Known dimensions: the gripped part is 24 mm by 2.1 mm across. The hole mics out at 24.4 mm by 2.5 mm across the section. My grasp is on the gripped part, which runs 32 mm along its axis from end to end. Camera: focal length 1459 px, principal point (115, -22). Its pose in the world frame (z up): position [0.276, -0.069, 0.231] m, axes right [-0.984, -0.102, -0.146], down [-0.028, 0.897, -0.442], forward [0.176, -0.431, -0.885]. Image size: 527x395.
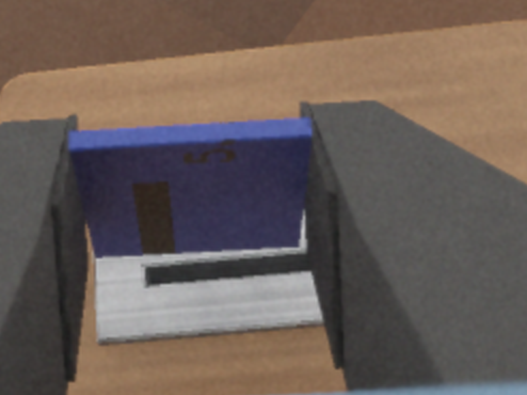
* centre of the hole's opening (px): (236, 267)
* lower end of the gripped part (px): (196, 244)
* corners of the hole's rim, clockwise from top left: (144, 266), (327, 249), (330, 268), (145, 285)
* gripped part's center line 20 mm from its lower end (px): (192, 179)
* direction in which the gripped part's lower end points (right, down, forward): [0.07, 0.50, 0.86]
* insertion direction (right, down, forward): [0.15, 0.44, 0.89]
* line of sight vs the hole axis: 15.7 degrees
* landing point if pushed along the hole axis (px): (212, 291)

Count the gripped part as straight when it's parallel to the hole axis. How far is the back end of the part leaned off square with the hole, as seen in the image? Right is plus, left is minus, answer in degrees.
5.2°

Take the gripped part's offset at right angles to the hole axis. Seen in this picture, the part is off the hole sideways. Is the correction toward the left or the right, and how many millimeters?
Toward the right, 3.9 mm

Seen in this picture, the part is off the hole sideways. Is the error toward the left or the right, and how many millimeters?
Toward the left, 3.9 mm

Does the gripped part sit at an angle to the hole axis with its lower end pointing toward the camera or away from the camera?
toward

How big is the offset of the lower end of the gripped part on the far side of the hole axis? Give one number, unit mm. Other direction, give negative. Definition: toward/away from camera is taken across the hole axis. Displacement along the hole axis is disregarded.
-2.1

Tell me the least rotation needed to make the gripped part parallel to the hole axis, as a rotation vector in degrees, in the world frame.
[-4, 4, 0]

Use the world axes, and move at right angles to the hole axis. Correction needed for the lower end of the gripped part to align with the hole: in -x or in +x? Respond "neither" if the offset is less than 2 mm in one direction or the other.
-x

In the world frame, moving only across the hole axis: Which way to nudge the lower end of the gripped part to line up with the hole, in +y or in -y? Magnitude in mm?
3.4 mm -y

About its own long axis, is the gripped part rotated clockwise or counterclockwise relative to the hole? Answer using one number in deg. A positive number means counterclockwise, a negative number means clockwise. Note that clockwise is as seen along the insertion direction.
-0.9

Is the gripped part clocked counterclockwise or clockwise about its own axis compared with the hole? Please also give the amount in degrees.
0.9 degrees clockwise

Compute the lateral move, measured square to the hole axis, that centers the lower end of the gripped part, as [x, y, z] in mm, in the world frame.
[-2.9, -3.4, 0.0]
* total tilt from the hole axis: 5.7 degrees
